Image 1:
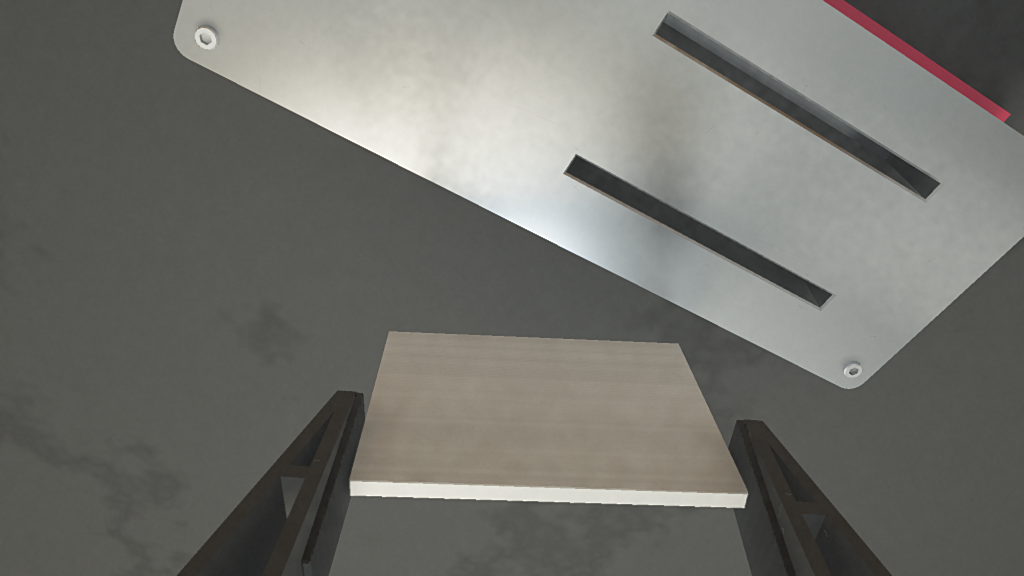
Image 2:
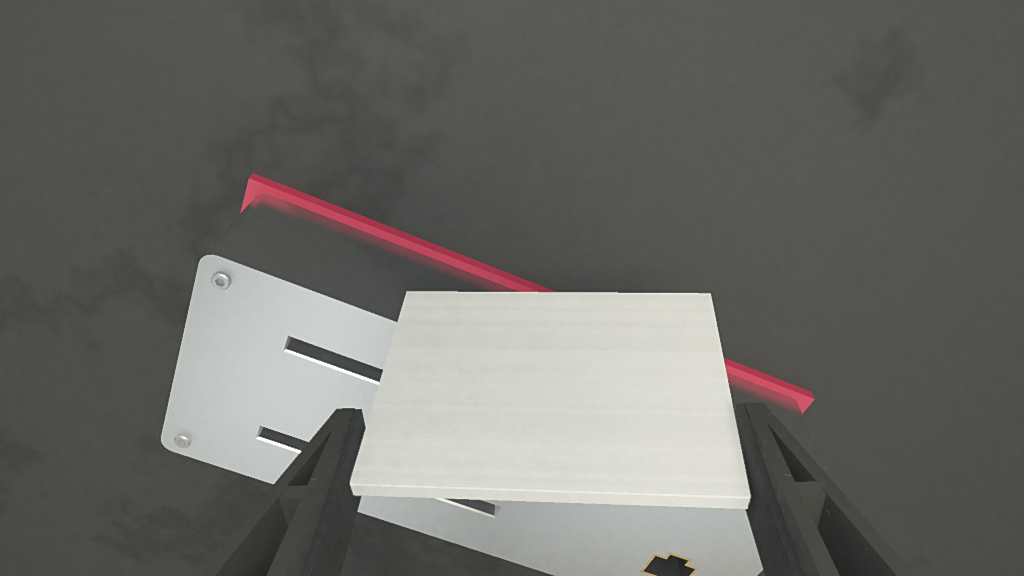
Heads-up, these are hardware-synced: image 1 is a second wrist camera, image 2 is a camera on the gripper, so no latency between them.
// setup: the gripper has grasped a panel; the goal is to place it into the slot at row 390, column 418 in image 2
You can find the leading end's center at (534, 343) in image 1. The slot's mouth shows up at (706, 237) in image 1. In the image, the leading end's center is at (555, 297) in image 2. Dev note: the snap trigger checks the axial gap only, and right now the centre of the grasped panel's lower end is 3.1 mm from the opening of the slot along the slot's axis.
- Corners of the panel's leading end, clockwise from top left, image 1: (389, 330), (678, 343), (675, 355), (389, 343)
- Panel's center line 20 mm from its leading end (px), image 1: (539, 393)
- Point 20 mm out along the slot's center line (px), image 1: (728, 291)
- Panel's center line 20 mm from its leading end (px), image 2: (551, 365)
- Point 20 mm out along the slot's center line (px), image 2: (403, 450)
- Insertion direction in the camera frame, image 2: [0.06, -0.52, 0.85]
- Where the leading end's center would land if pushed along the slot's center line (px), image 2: (555, 289)
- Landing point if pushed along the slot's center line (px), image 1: (534, 334)
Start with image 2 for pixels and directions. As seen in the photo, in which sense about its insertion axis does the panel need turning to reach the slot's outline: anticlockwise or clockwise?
clockwise
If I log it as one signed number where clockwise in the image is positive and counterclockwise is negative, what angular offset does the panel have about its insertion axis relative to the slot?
-26°
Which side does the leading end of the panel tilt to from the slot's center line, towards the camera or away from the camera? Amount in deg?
9° towards
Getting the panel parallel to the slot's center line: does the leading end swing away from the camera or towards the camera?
Away
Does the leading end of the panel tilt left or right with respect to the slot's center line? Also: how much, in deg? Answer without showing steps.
0°
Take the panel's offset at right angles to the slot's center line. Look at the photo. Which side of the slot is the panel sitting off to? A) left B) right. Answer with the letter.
B
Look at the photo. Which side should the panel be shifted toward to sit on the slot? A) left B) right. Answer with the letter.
A
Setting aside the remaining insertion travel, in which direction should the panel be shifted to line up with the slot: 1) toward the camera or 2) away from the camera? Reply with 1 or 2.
2
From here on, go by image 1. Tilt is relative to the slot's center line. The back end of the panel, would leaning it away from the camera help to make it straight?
Yes
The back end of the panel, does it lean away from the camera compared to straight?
No
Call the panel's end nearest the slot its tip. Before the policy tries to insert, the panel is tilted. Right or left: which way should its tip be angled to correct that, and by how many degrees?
Right, 4 degrees
